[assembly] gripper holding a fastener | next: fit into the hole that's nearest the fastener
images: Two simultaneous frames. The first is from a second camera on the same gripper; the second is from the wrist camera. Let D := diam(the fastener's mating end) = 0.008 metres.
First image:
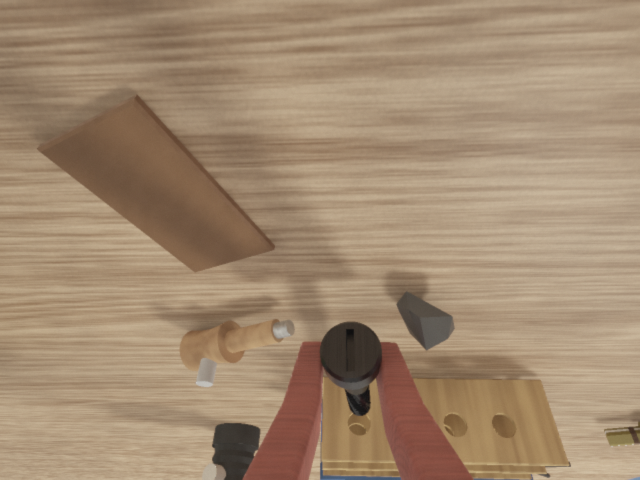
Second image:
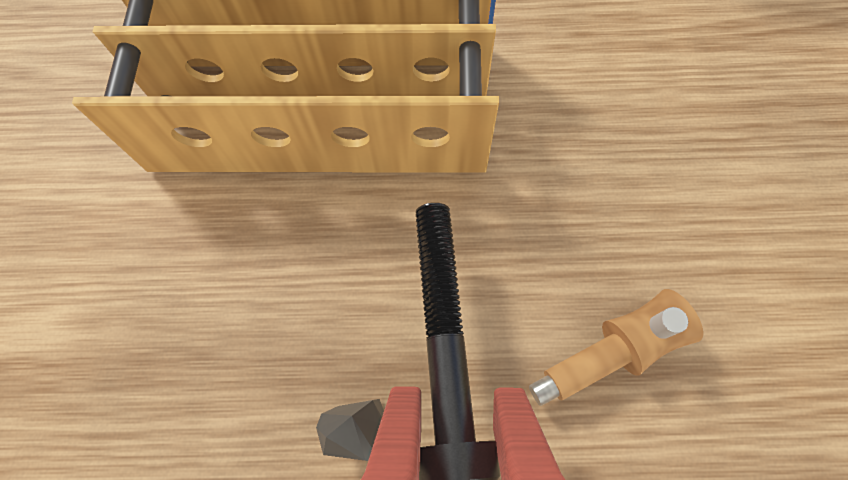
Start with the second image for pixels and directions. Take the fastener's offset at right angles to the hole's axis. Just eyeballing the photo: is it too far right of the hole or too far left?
It's too far right.

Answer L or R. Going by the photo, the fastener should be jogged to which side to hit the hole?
L

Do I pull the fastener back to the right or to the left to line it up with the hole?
left

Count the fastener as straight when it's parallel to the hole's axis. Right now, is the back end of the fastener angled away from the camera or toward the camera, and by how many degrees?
Toward the camera, 3 degrees

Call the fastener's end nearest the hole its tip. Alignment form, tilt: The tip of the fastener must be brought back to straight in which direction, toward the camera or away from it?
The tip must be brought back 3° toward the camera.

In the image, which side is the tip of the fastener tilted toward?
Left

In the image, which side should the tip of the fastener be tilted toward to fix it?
Right

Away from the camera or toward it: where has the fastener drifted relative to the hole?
Away from it

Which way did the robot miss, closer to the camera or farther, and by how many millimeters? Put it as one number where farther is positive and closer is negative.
+1.9 mm
